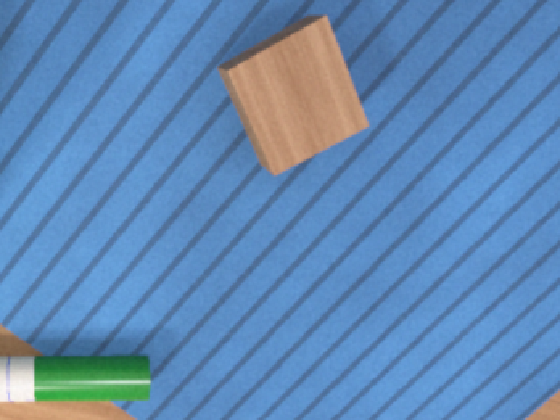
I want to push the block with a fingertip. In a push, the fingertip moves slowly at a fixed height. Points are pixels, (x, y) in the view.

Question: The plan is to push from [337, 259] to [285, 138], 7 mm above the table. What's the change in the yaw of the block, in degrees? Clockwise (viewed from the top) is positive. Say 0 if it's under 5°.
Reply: 26
